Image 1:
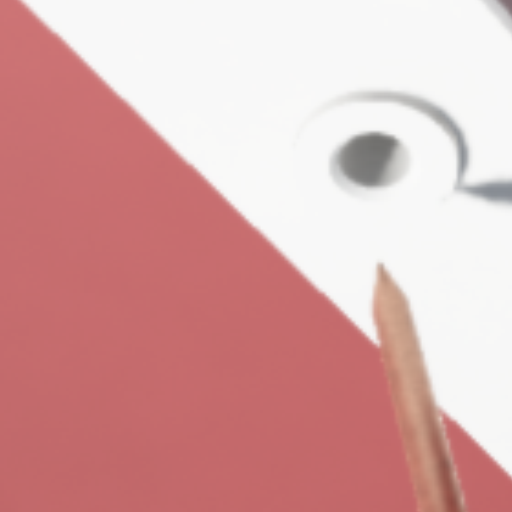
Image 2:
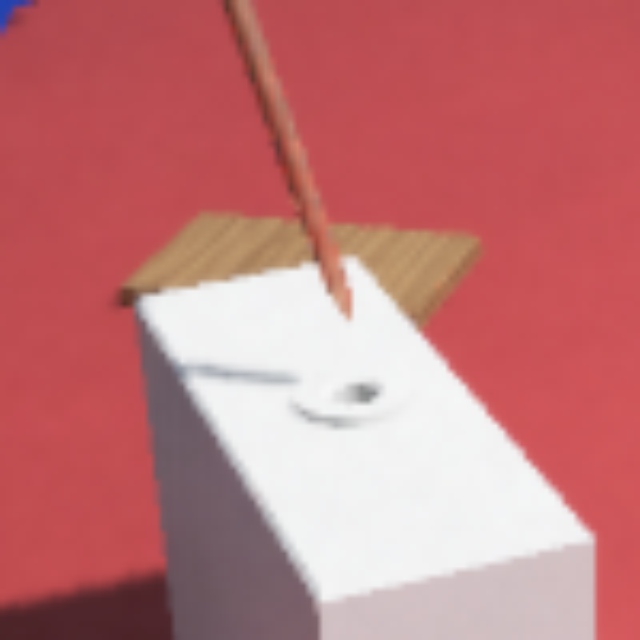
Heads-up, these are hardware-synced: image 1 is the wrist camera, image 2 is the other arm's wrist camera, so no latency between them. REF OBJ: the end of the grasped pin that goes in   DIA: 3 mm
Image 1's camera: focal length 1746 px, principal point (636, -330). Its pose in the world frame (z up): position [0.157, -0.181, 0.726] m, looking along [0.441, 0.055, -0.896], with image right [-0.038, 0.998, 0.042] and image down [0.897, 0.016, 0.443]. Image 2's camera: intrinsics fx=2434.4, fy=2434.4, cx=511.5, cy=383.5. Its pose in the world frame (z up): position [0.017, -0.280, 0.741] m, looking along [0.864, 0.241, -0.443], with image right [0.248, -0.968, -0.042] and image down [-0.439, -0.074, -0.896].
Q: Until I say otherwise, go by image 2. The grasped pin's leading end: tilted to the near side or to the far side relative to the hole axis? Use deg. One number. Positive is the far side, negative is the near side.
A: -7

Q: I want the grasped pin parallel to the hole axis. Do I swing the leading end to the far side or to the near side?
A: Far side

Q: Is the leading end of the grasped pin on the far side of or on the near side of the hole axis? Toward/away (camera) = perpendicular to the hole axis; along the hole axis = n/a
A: Far side

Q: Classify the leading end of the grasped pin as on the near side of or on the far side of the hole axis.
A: Far side

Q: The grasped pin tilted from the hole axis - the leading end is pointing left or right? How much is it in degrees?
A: 14° right

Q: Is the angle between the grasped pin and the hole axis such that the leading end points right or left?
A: Right
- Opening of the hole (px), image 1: (374, 166)
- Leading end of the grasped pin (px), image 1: (379, 263)
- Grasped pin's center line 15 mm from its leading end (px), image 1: (418, 417)
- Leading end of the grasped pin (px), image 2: (350, 321)
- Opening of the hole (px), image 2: (353, 390)
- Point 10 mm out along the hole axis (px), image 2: (347, 312)
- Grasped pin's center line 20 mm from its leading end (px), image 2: (293, 163)
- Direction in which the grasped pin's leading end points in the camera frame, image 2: [0.30, 0.89, 0.34]
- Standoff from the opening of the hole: 7.2 mm
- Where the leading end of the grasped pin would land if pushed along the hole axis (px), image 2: (354, 377)
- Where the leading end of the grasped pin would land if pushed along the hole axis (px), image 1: (386, 197)

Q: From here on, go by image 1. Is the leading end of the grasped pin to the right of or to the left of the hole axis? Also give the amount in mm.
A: 1.3 mm right

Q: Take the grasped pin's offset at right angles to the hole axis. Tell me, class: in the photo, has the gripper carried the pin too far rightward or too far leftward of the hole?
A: It has carried it too far rightward.

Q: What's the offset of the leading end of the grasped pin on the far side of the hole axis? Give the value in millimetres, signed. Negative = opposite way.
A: +3.2

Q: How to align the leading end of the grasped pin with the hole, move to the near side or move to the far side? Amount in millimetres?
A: 3.2 mm to the near side

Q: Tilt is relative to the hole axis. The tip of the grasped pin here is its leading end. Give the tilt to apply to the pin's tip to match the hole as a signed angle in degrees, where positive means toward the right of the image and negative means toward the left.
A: +16°

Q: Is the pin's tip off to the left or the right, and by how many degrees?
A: The left, 16°
